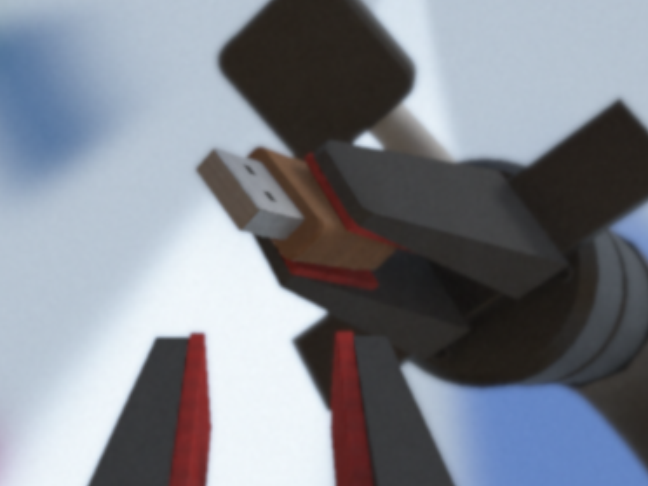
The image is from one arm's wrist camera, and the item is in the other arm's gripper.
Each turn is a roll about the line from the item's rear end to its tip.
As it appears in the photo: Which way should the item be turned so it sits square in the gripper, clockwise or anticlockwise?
clockwise
